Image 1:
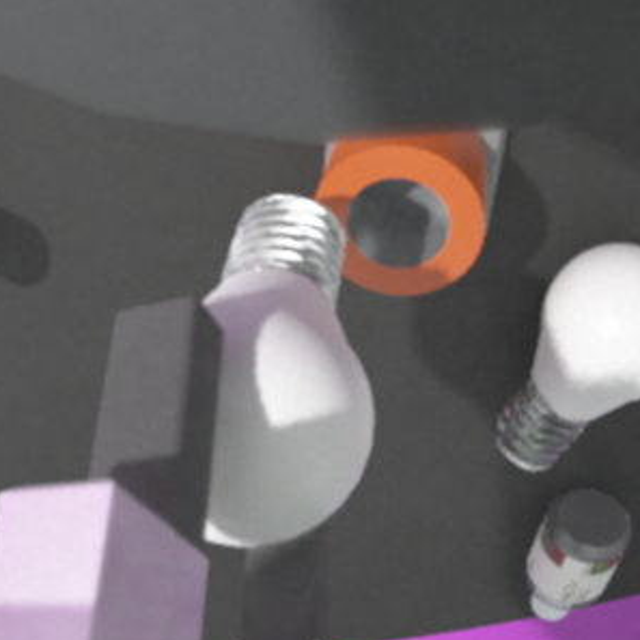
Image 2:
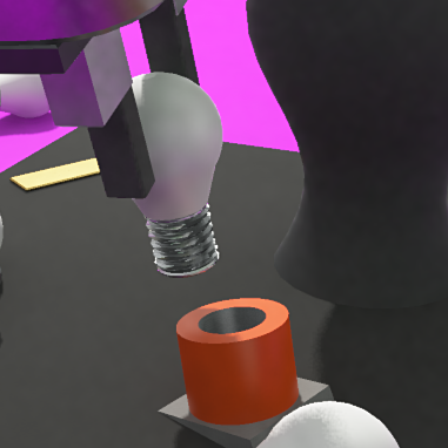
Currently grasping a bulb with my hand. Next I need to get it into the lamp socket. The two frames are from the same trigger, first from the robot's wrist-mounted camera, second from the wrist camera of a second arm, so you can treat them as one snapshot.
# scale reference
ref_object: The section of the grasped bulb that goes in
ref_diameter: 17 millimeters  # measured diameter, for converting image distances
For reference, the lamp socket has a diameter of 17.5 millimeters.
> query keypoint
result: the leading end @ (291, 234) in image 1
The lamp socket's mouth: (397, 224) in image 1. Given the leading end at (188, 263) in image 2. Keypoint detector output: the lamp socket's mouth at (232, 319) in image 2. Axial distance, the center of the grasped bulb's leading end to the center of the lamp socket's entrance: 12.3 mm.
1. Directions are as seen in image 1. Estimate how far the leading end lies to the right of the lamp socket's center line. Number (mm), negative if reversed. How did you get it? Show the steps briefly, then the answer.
Leading end at (291, 234), lamp socket at (397, 224)
Gap along the axis ≈ 12.3 mm
Pushed straight in, it lands at (306, 195)
Its miss has a component of 96.0 px to the left
Scale that way ≈ 6.02 px/mm
Offset = 96.0 / 6.02 = 15.9 mm
Final answer: -15.9
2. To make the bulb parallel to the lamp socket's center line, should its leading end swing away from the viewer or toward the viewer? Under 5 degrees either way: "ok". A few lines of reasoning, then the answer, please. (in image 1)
Leading end at (291, 234)
50 mm back along its center line: (225, 512)
If it were straight, that would be at (196, 471)
The difference has a component of 34.4 px away from the viewer
At about 5.46 px/mm, that's 34.4 / 5.46 = 6.3 mm
Its rear end leans asin(6.3 / 50) = 7° that way, so its leading end points toward the viewer
Final answer: away
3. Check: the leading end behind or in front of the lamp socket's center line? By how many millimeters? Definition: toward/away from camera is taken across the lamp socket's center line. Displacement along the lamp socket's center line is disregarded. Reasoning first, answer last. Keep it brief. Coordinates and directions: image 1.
Image 1: leading end at (291, 234), lamp socket at (397, 224)
Image 2: leading end at (188, 263), lamp socket at (232, 319)
Let g be the gap along the axis, d the offset away from image 1's camera, and s the offset to the right in image 1
s ≈ -15.9 mm
In image 1 it looks 4.5 mm out along the axis: 0.52 g + 0.85 d + 0.09 s = 4.5
In image 2 it looks 16.2 mm out along the axis: 0.93 g - 0.23 d - 0.3 s = 16.2
Solving: g = 12.2 mm, d = -0.5 mm
Final answer: in front, 0.5 mm
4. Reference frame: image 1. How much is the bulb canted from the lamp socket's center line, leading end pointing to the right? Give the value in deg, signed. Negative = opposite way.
-5
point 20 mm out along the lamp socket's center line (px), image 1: (384, 294)
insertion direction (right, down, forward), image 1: [0.32, -0.49, 0.81]
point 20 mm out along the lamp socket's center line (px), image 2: (221, 245)
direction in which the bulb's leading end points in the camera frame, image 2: [0.17, 0.90, 0.39]
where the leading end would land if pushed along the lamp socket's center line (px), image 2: (194, 306)
